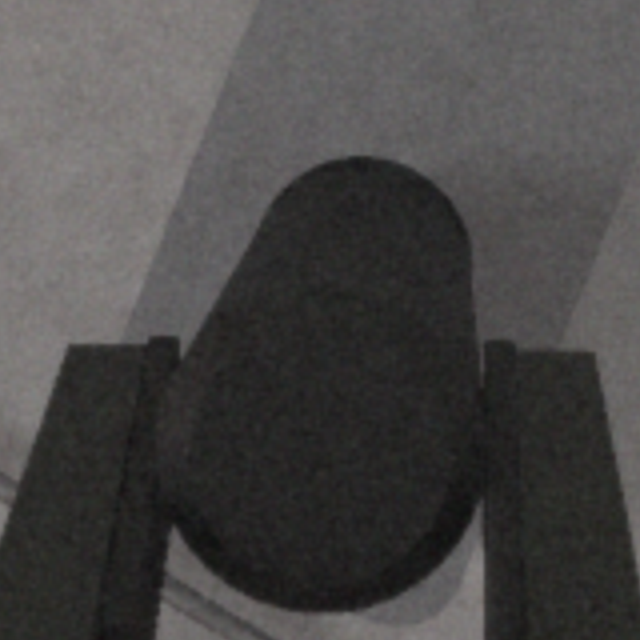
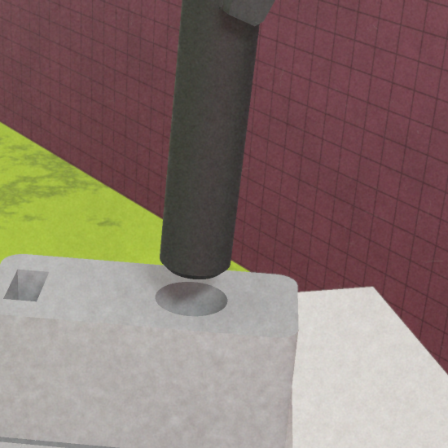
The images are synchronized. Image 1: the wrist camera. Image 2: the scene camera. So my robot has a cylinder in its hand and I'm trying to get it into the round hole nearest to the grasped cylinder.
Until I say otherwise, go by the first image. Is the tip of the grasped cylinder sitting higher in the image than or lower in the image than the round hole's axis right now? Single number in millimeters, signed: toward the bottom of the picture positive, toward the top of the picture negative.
0.3
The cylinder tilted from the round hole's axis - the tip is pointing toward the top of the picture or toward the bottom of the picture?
up
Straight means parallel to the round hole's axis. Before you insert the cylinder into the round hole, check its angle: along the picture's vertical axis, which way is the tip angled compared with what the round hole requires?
Up
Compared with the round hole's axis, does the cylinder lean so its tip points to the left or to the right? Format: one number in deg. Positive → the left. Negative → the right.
0
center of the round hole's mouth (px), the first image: (361, 267)
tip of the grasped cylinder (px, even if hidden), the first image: (358, 278)
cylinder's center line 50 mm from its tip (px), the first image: (340, 361)
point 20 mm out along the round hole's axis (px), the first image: (355, 284)
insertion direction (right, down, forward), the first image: [0.03, -0.07, 1.00]
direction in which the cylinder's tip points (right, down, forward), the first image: [0.03, -0.11, 0.99]
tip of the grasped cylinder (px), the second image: (194, 266)
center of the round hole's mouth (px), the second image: (191, 298)
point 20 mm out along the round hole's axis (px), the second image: (195, 229)
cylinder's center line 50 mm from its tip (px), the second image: (214, 78)
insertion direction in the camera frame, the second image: [-0.04, 0.88, 0.47]
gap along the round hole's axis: 9.3 mm
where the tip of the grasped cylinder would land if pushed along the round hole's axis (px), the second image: (192, 298)
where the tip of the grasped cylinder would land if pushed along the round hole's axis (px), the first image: (361, 270)
